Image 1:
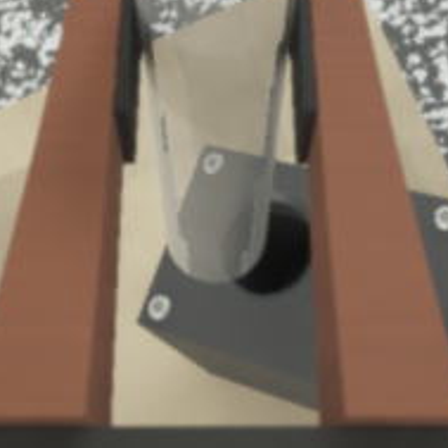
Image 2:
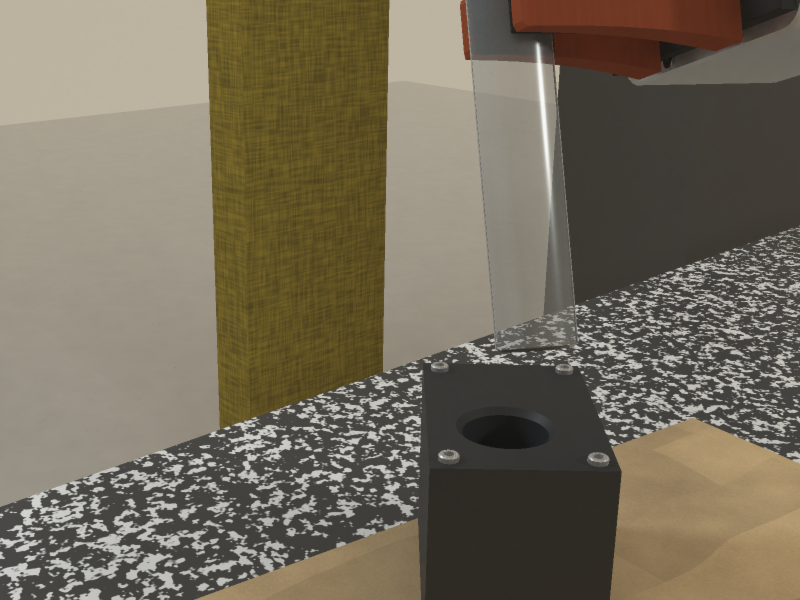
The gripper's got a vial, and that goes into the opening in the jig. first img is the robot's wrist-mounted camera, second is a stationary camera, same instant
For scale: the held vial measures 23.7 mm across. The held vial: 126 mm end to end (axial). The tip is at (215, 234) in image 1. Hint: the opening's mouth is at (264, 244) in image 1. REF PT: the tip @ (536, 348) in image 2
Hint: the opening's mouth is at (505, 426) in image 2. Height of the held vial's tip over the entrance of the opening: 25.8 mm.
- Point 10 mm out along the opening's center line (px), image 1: (253, 231)
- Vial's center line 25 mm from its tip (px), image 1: (215, 194)
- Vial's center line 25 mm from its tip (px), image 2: (529, 262)
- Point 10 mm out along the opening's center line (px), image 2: (507, 395)
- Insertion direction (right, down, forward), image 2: [-0.02, 0.95, 0.32]
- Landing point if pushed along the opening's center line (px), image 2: (531, 430)
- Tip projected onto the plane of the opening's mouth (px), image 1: (247, 268)
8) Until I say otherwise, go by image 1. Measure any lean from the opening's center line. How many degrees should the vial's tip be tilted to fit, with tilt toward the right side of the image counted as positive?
19.0°
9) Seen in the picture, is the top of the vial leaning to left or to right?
right
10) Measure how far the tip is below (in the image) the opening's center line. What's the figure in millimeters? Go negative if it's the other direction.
6.0
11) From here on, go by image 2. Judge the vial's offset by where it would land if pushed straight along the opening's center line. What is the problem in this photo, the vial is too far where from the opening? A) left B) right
B
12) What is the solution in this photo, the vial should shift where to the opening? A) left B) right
A
